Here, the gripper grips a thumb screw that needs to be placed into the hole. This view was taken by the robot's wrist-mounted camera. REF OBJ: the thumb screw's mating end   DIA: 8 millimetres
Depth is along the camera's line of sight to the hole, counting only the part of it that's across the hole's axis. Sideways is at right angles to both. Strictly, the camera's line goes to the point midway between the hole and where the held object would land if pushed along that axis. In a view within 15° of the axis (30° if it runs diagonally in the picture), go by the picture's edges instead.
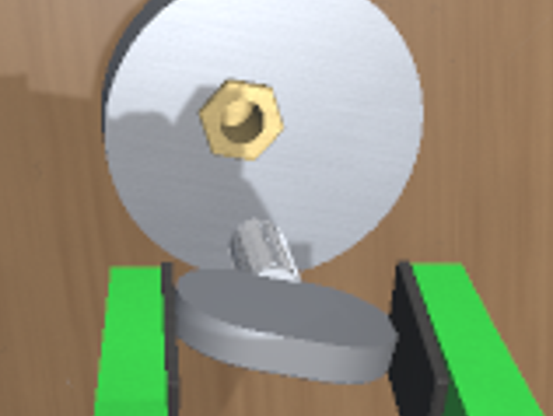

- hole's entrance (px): (242, 122)
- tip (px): (256, 244)
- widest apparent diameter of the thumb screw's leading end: 55 px
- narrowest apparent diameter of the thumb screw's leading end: 50 px
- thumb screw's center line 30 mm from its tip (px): (284, 331)
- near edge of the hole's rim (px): (232, 103)
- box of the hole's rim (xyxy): [219, 99, 264, 143]
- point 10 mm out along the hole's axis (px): (251, 136)
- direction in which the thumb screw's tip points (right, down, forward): [0.01, -0.33, 0.94]
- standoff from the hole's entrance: 64.2 mm
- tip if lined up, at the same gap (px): (317, 241)
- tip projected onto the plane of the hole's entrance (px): (197, 123)

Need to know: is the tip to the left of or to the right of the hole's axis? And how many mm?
left, 7.6 mm

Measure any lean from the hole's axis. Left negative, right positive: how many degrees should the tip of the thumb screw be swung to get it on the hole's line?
-3°
